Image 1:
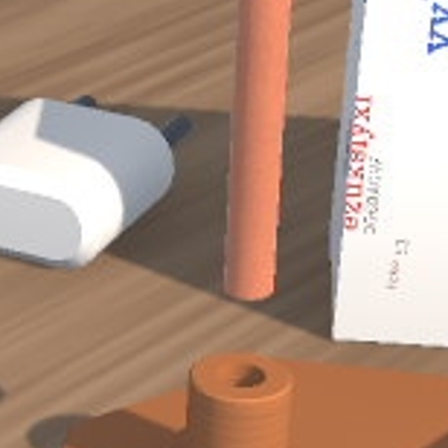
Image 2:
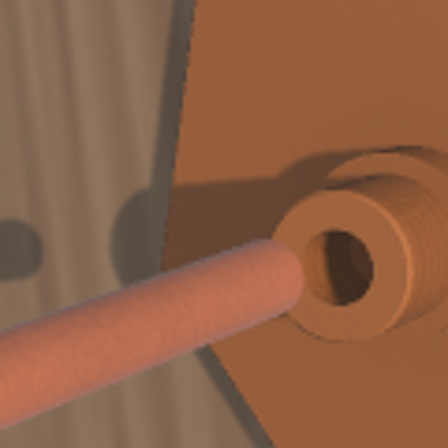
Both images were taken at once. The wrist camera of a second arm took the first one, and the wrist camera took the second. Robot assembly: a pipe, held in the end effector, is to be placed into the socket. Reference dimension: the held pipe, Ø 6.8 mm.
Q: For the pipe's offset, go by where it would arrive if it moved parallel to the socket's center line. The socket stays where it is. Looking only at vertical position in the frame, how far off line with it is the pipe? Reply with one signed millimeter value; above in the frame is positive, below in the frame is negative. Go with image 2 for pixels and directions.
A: +1.4 mm
